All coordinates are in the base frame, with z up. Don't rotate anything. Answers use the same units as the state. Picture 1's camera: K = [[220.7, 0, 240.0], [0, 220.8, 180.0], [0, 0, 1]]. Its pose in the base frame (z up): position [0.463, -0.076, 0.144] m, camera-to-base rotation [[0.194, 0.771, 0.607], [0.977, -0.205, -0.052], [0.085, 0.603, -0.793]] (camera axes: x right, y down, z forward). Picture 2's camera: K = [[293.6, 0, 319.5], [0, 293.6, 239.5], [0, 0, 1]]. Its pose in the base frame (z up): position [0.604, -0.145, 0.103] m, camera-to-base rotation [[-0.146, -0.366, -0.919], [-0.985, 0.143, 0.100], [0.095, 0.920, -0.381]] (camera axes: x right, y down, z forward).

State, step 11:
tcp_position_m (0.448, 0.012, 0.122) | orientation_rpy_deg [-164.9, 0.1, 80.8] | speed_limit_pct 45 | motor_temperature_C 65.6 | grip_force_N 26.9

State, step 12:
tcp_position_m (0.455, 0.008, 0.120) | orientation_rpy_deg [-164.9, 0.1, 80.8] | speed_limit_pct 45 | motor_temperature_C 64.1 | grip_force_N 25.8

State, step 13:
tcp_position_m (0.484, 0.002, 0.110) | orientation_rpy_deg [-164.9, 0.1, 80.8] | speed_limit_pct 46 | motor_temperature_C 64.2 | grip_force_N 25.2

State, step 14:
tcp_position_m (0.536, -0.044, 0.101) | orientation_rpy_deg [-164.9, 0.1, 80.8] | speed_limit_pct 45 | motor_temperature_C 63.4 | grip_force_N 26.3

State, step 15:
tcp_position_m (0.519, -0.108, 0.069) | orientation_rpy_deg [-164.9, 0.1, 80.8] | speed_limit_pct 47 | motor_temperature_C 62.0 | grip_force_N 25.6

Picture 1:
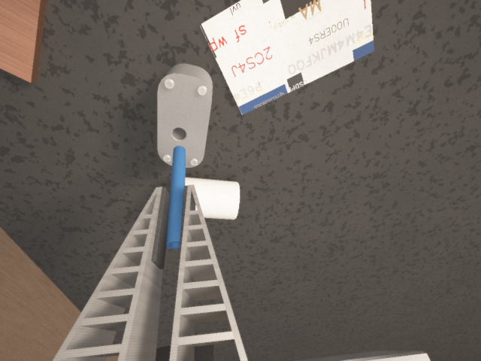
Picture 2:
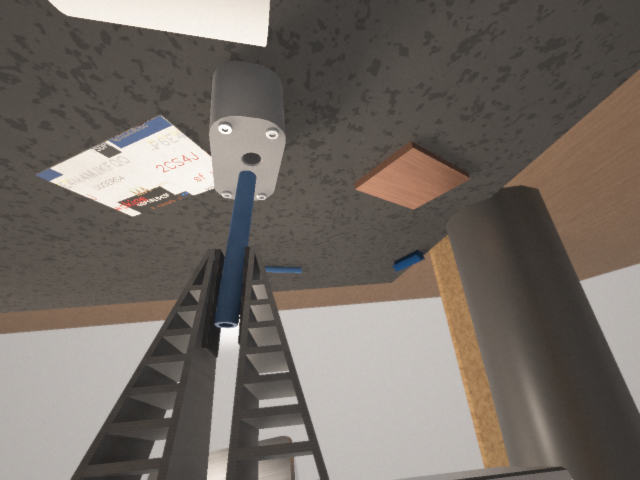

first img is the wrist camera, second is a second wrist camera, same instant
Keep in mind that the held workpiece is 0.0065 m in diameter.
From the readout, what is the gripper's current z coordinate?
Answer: 0.069 m
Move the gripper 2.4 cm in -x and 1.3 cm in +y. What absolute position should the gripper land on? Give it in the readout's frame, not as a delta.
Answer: (0.495, -0.095, 0.069)
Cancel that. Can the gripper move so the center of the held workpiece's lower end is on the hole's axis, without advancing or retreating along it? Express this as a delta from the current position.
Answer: (-0.004, 0.000, 0.000)
